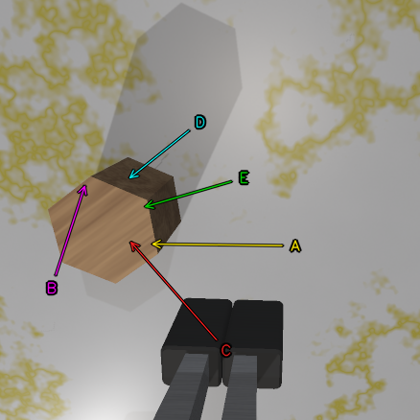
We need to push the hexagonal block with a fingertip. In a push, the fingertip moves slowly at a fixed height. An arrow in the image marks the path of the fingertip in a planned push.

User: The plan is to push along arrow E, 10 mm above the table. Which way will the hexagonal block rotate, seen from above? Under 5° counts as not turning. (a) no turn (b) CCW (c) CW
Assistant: a
